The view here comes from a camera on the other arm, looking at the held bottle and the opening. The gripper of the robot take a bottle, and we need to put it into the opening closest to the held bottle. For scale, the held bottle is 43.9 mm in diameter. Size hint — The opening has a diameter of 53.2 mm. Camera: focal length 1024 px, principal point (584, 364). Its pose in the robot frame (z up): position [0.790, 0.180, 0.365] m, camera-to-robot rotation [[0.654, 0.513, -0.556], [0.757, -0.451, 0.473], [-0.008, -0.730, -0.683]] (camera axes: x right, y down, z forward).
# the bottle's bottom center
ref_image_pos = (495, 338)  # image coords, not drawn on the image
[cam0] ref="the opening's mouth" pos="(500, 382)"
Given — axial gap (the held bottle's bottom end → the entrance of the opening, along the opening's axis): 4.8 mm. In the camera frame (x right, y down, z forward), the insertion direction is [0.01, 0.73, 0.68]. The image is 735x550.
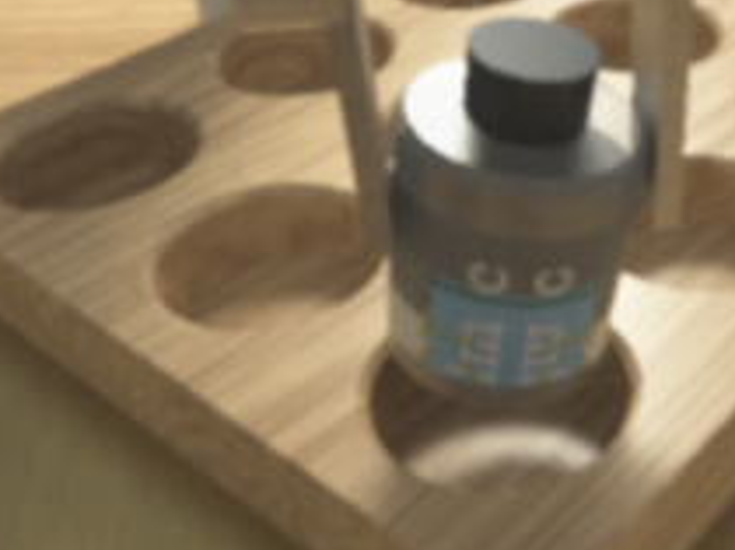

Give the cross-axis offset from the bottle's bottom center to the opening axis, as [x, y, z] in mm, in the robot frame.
[6.8, -4.4, 0.0]
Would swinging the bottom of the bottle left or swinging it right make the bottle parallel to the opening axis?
right
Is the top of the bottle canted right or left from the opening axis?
right
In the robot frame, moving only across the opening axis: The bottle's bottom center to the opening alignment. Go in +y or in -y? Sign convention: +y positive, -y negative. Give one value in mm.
-4.4
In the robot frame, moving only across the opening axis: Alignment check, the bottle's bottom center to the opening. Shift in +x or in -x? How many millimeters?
+x, 6.8 mm
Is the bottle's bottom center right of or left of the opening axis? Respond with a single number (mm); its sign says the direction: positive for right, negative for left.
-0.1
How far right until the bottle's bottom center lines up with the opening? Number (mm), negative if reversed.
0.1
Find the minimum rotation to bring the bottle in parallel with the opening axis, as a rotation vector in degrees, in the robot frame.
[7, -6, 0]
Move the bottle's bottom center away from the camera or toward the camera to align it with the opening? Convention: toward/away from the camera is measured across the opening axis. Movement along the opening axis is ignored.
toward
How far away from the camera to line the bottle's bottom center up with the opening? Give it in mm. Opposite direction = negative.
-8.0
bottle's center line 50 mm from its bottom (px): (524, 119)
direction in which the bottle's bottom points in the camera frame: [-0.16, 0.73, 0.67]
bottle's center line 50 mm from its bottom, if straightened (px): (475, 116)
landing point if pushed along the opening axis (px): (497, 355)
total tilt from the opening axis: 9 degrees
